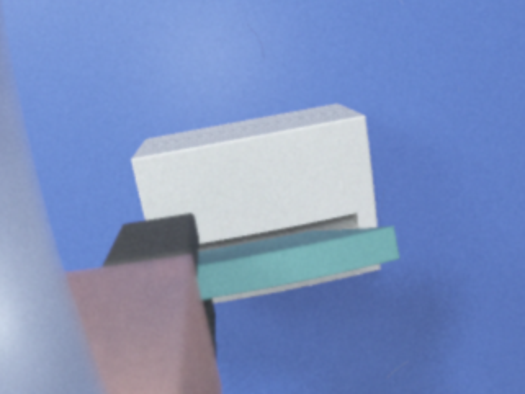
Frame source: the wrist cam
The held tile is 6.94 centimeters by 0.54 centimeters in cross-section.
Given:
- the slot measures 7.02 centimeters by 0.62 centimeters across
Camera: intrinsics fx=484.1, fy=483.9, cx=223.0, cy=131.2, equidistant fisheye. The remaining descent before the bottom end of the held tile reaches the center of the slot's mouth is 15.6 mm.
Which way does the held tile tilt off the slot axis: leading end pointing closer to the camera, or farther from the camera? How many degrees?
21.7° farther
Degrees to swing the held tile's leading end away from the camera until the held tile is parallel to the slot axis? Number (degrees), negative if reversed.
-21.7
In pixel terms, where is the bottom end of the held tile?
[208, 258]
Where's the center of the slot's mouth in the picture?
[265, 239]
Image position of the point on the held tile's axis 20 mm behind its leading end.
[204, 261]
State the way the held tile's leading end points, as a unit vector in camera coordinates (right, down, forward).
[0.02, 0.21, 0.98]
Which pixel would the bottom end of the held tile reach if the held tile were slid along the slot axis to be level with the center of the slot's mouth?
[208, 240]
